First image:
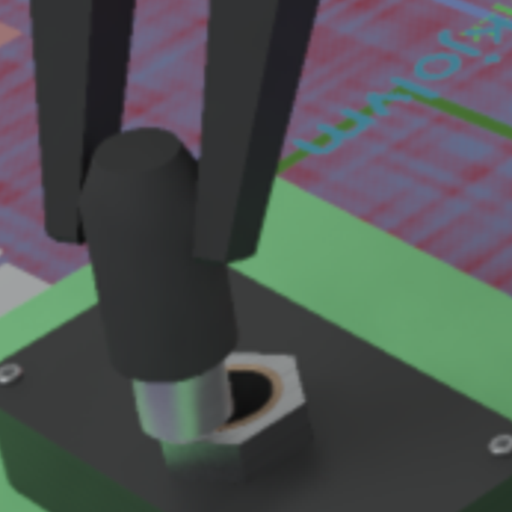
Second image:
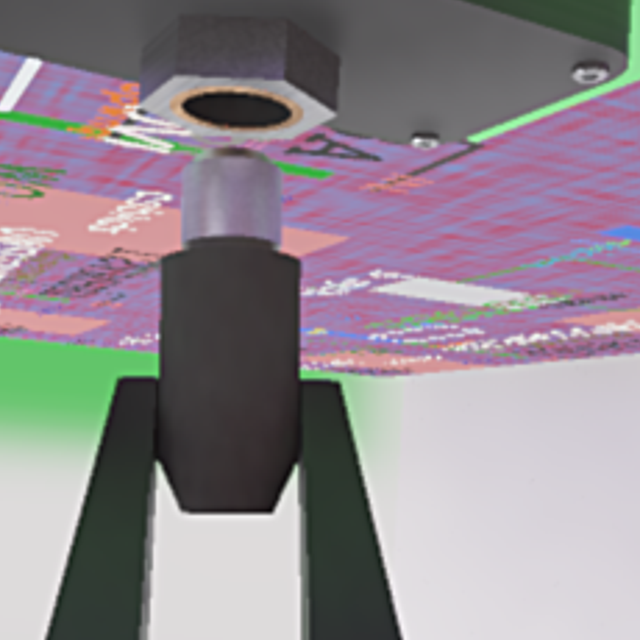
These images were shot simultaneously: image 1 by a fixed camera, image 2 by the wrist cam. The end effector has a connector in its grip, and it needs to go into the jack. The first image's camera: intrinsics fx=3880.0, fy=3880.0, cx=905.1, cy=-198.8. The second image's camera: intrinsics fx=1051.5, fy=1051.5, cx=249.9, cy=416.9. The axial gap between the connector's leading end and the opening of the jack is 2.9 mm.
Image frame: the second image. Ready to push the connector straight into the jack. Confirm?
Not yet. Swing the connector's tail end 3 deg left, pivoting on its tip. Move the connector 1.03 cm to the near side. Then push it straight in.
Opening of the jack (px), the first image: [227, 397]
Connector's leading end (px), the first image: [188, 424]
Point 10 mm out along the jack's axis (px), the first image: [213, 342]
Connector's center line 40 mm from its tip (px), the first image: [145, 192]
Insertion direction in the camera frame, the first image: [0.12, 0.88, 0.46]
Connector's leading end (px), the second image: [232, 157]
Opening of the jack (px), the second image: [236, 110]
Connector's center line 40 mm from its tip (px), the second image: [227, 459]
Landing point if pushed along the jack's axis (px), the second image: [234, 136]
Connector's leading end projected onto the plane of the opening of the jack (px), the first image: [192, 440]

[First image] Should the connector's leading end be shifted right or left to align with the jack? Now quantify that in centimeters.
Right, 0.64 cm
